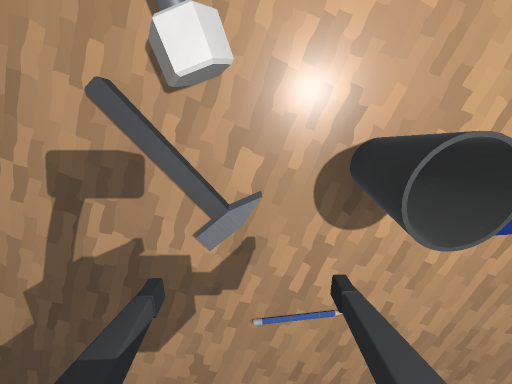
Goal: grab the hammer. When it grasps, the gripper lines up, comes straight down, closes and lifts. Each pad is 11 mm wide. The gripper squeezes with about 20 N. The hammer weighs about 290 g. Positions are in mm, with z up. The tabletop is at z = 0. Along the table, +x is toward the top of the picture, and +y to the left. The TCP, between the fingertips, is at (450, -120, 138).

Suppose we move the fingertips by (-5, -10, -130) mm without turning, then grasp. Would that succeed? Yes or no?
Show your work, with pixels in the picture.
Open fingertips: (214, 209) and (299, 208)
Their height above the table: 8 mm
Way in: a finger hits the hammer at (205, 206).
Answer: No

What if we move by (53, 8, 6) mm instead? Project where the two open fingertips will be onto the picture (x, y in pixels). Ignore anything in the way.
(129, 204) and (330, 202)

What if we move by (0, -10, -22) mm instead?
(191, 263) and (334, 261)
